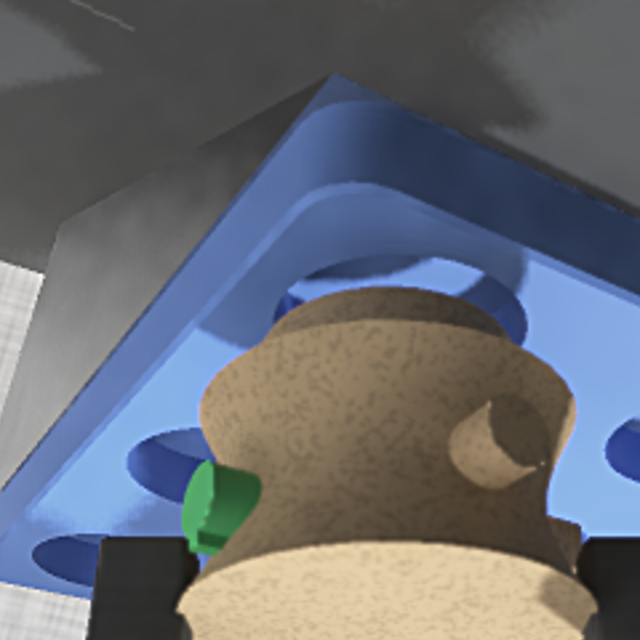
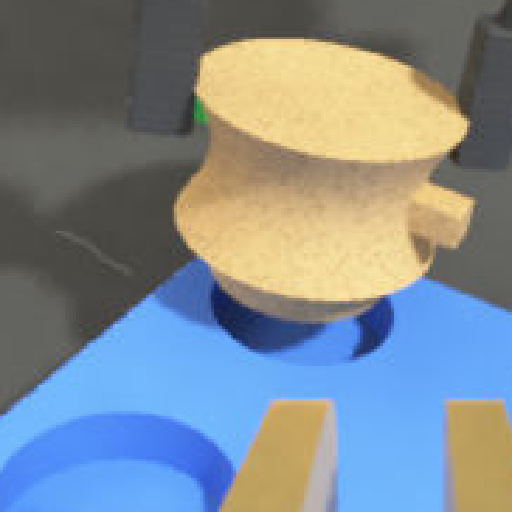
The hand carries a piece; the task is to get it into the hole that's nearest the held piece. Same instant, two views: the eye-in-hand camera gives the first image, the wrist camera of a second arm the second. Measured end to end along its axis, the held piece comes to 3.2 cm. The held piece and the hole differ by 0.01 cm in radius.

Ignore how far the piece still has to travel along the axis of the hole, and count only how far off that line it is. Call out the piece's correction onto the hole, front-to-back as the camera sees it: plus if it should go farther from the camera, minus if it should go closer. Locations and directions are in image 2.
-2.0 mm
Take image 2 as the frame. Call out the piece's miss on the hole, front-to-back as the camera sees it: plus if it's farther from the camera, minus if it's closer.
+2.0 mm
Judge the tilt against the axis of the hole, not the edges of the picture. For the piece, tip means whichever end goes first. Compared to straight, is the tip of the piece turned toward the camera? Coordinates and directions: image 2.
Yes
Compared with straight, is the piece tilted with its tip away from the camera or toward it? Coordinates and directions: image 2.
It's tilted with its tip toward the camera.
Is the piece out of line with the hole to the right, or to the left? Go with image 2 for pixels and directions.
left
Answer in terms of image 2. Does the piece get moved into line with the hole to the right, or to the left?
right
